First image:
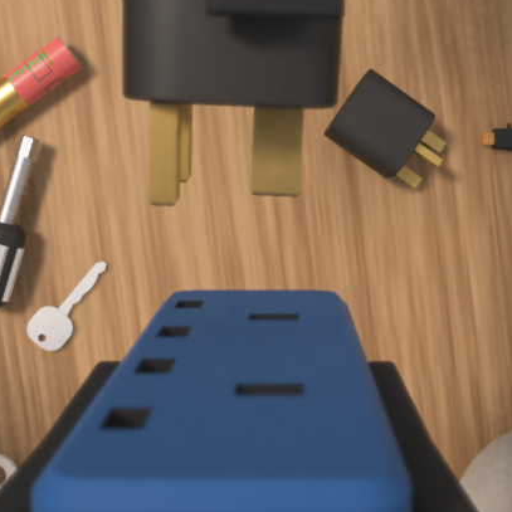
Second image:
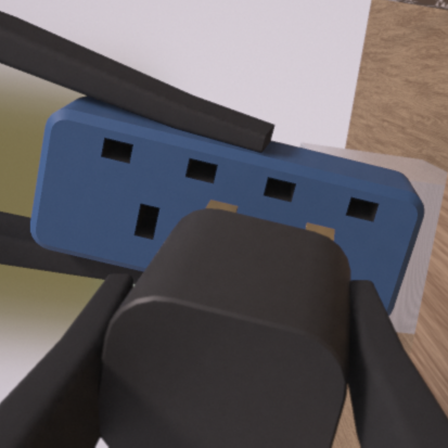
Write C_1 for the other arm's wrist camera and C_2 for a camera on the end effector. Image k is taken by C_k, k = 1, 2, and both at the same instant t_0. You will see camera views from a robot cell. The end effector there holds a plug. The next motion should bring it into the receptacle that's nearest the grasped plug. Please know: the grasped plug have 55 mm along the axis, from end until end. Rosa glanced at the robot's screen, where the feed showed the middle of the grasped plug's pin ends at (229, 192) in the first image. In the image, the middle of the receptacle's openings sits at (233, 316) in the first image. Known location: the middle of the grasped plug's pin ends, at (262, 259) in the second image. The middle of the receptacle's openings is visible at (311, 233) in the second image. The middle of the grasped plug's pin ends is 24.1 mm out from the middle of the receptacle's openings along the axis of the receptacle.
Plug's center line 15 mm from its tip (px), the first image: (232, 100)
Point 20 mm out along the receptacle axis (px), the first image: (232, 209)
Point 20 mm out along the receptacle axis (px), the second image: (315, 263)
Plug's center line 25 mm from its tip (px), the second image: (245, 311)
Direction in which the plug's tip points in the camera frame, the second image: [0.13, -0.31, 0.94]
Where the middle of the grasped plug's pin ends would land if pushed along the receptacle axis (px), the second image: (264, 223)
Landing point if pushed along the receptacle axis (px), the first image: (231, 333)
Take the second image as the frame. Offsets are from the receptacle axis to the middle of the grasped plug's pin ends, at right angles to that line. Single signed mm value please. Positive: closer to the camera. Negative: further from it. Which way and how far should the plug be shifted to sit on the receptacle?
-3.0
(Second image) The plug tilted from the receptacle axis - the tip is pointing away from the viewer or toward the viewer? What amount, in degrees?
1° toward
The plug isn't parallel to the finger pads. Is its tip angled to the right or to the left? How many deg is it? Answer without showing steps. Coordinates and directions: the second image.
6° right
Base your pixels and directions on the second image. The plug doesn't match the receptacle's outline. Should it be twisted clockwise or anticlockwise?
clockwise
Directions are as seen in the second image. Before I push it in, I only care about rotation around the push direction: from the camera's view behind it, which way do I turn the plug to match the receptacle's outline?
Clockwise
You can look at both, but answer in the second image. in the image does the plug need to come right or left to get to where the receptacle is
right
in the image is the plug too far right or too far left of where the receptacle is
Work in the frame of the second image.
too far left
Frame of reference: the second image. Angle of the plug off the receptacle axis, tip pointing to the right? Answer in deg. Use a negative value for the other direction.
6
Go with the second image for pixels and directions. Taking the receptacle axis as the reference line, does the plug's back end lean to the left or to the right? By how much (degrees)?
6° left
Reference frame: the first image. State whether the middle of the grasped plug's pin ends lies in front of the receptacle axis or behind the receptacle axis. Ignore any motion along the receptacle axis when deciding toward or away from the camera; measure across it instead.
In front
